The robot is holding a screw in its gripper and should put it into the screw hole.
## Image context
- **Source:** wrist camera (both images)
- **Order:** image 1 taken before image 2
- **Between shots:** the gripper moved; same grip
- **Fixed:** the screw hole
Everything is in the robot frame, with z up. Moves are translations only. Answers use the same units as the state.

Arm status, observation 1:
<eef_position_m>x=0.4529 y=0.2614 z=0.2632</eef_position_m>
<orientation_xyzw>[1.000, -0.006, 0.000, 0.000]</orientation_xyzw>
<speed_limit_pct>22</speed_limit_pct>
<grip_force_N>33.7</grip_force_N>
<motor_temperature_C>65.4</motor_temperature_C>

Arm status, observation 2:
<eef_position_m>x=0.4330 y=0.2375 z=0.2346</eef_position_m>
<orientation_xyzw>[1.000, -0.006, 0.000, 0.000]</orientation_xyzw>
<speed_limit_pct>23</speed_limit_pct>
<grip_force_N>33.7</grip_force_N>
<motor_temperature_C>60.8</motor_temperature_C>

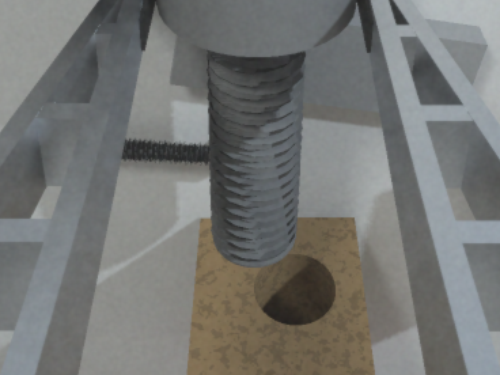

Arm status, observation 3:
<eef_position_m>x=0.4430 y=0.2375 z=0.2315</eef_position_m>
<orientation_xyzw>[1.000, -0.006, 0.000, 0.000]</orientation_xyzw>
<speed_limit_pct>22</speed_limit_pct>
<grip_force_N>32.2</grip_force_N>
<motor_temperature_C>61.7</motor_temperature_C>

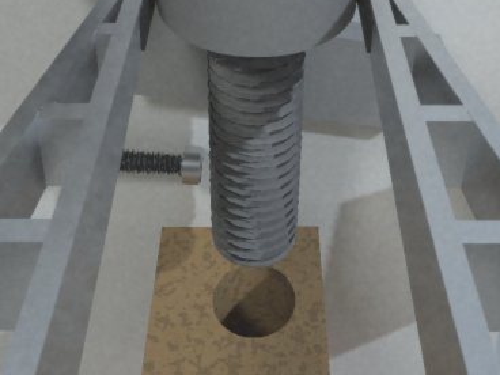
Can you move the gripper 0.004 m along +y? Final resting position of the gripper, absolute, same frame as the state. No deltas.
x=0.4430 y=0.2415 z=0.2315
